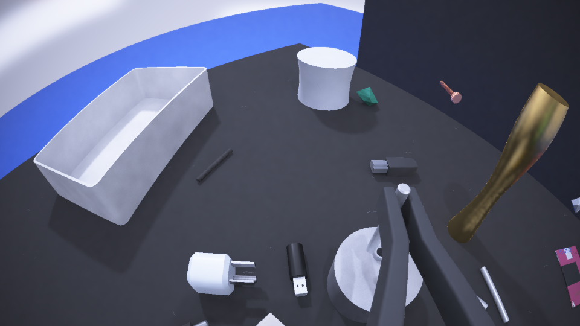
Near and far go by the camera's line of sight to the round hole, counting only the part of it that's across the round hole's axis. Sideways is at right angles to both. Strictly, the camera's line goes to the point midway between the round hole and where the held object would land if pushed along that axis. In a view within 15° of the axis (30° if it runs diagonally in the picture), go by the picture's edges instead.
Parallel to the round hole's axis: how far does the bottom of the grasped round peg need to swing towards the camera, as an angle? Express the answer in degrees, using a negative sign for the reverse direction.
0
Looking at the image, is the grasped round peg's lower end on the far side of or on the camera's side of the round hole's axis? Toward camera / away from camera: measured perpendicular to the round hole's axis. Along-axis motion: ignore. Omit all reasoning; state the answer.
Camera's side
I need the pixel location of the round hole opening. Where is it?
(381, 252)
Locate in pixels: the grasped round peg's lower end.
(370, 249)
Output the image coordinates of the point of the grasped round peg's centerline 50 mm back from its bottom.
(400, 195)
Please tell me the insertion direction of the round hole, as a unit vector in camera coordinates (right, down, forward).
[-0.01, 0.69, 0.72]
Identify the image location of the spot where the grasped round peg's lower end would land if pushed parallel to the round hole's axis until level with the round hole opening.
(365, 258)
